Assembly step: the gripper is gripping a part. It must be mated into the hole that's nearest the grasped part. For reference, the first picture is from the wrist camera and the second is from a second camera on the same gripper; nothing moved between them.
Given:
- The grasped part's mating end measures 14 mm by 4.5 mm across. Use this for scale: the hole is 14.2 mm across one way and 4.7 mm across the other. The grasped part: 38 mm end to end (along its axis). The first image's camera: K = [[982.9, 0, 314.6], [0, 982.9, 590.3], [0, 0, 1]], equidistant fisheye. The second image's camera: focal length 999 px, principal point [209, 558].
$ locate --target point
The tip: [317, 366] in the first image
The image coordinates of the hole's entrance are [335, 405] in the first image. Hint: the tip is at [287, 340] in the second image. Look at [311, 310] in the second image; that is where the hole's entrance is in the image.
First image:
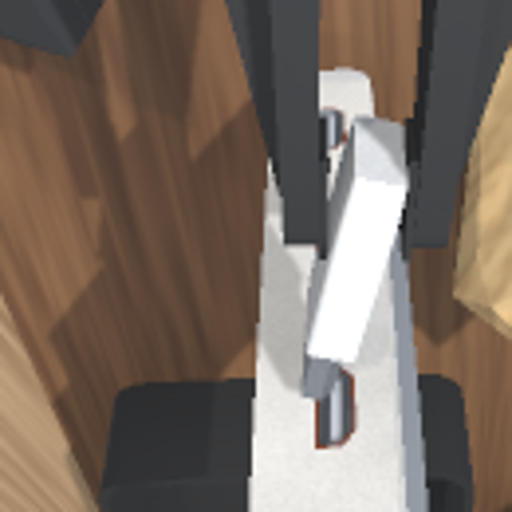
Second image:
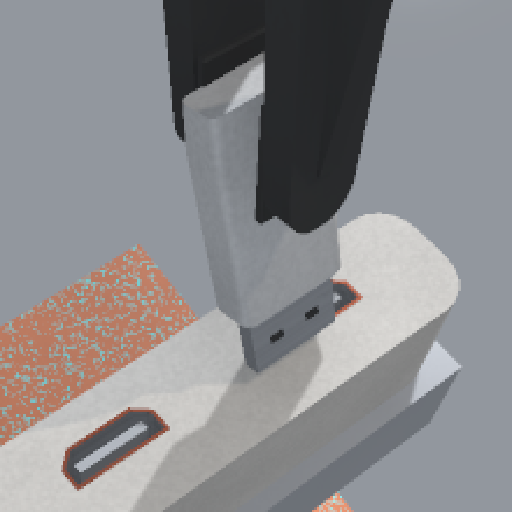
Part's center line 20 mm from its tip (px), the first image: [347, 261]
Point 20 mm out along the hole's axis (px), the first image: [313, 303]
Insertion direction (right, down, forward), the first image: [0.15, 0.50, 0.85]
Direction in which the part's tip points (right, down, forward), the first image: [-0.19, 0.53, 0.83]
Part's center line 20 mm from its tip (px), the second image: [270, 218]
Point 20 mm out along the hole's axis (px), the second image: [340, 213]
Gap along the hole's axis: 1.1 mm
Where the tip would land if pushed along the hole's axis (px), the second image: [285, 345]
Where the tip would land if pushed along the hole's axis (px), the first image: [319, 371]
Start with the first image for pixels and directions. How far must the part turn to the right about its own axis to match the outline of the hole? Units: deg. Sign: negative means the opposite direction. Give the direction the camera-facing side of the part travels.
1.8
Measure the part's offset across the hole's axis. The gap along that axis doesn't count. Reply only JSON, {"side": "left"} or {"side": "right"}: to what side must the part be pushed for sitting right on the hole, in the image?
{"side": "right"}
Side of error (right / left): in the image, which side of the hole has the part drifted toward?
Left
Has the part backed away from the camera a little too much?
Yes
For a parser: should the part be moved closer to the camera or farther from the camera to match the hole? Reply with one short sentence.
It should be moved closer to the camera.
